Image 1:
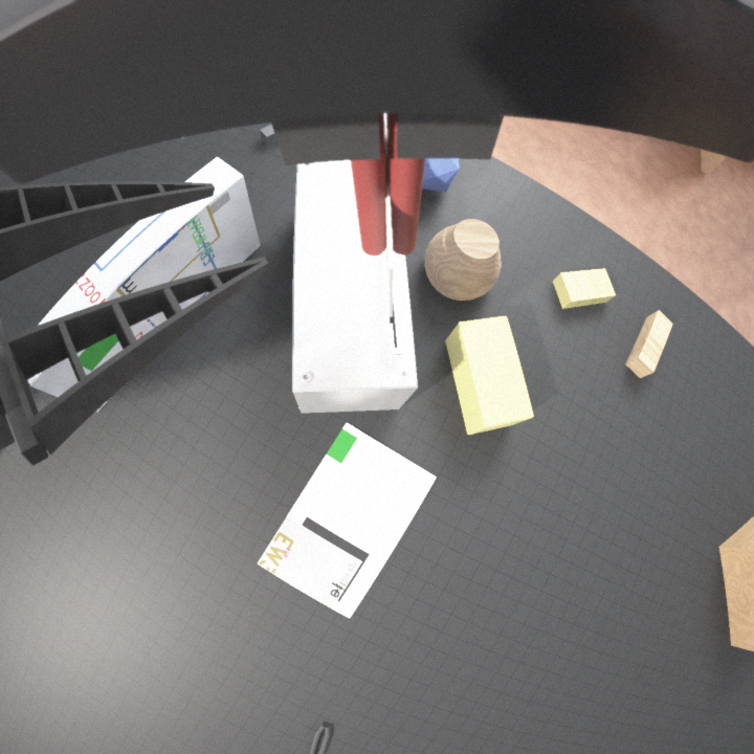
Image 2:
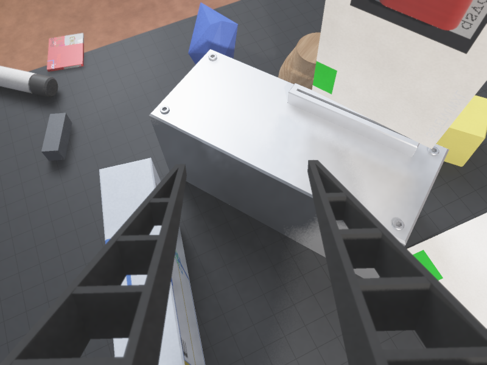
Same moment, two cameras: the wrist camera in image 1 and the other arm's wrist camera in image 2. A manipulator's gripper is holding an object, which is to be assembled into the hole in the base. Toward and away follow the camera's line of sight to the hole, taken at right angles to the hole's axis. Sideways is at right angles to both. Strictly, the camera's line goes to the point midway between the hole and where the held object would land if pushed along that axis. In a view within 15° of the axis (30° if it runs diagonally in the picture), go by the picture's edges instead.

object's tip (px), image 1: (387, 299)
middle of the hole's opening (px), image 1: (391, 286)
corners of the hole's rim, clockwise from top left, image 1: (385, 233), (388, 233), (397, 345), (394, 345)
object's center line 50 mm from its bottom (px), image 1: (387, 237)
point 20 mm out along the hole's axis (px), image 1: (398, 262)
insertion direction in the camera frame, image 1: [-0.11, 0.26, 0.96]
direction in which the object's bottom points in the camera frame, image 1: [0.02, 0.20, 0.98]
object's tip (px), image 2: (369, 117)
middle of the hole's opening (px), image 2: (352, 113)
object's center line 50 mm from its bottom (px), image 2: (406, 31)
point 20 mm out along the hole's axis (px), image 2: (362, 79)
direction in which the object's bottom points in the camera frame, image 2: [0.07, 0.37, 0.92]
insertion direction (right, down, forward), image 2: [0.04, 0.50, 0.86]
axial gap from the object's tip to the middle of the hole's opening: 4.2 mm
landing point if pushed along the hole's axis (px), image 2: (367, 124)
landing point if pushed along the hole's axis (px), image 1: (386, 303)
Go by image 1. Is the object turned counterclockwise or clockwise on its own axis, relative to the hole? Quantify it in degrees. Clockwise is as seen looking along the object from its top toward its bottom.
clockwise, 1.8°
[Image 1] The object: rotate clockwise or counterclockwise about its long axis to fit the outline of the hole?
counterclockwise
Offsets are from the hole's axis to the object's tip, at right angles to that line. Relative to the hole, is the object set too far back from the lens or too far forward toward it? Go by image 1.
Too far forward toward the lens, 8.1 mm.
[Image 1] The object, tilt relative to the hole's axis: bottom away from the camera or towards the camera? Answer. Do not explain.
away
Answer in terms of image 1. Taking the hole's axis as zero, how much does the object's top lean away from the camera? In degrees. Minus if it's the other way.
-5.5
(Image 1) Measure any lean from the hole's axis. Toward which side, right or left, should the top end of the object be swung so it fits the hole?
right
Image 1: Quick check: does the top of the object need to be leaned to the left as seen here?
No.
